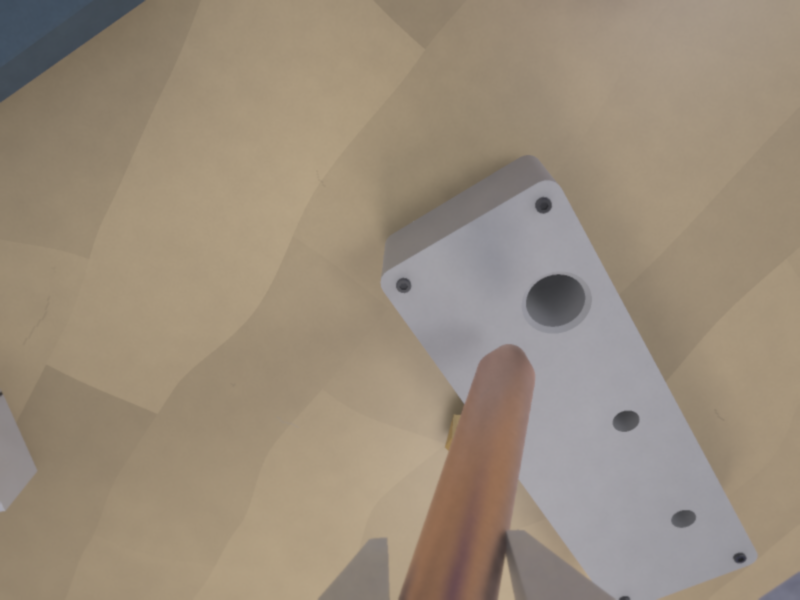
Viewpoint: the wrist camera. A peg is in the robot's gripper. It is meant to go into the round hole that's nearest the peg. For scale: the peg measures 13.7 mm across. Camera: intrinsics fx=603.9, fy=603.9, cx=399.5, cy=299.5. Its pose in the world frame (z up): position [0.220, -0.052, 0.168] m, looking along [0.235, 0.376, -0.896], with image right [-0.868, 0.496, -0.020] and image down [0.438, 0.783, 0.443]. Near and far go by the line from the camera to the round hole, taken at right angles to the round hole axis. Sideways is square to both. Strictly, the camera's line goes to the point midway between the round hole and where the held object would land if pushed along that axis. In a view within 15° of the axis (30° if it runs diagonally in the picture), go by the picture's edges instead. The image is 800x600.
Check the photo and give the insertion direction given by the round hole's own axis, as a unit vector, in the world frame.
[0.00, 0.00, -1.00]

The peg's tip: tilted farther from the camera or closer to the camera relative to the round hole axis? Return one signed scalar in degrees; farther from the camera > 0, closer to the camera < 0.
+7

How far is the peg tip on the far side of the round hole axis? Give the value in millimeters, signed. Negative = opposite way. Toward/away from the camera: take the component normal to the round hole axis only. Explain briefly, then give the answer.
Tip at (510,358), round hole at (556,303)
Gap along the axis ≈ 15.3 mm
Pushed straight in, it lands at (501,327)
Its miss has a component of 5.2 px farther from the camera
Scale that way ≈ 3.31 px/mm
Offset = 5.2 / 3.31 = 1.6 mm
Answer: +1.6

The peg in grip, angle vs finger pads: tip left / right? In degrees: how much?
right, 19°

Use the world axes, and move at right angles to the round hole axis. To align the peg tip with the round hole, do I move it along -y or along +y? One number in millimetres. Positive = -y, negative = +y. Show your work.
Move right ≈ 15.5 mm, along [-0.99, 0.12, 0.00]
Move farther from the camera ≈ -1.6 mm, along [0.12, 0.99, 0.00]
y: 15.5 × 0.12 + -1.6 × 0.99 = 0.3 mm
Answer: -0.3

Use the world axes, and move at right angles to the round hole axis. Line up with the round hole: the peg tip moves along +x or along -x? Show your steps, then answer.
Move right ≈ 15.5 mm, along [-0.99, 0.12, 0.00]
Move farther from the camera ≈ -1.6 mm, along [0.12, 0.99, 0.00]
x: 15.5 × -0.99 + -1.6 × 0.12 = -15.5 mm
Answer: -x

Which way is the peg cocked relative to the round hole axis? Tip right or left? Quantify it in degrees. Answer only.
right, 14°

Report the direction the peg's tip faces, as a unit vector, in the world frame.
[-0.22, 0.14, -0.96]

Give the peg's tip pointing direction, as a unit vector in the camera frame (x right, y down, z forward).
[0.28, -0.41, 0.87]

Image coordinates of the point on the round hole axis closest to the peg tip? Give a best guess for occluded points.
(570,332)
